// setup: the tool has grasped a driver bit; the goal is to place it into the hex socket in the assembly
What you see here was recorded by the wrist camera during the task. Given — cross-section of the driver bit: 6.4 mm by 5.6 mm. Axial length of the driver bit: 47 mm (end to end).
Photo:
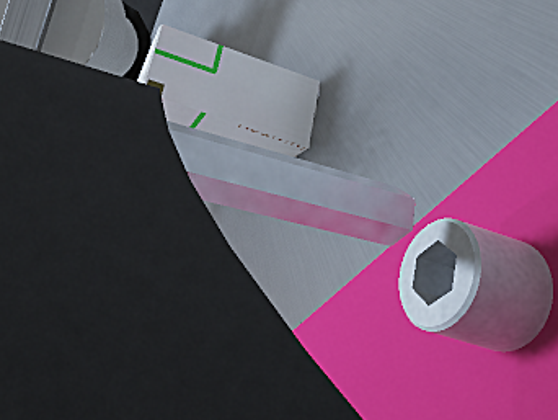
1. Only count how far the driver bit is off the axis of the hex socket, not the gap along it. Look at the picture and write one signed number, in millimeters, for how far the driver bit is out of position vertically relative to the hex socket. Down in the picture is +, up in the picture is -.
-4.4 mm
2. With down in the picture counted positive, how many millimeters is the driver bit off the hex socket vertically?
-4.4 mm
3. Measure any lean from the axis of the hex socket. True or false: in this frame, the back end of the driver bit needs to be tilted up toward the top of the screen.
True
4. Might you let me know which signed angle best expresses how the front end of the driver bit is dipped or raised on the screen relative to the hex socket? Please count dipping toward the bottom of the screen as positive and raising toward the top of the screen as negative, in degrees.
-3°
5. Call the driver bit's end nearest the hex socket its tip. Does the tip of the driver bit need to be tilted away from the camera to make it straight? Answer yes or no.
no
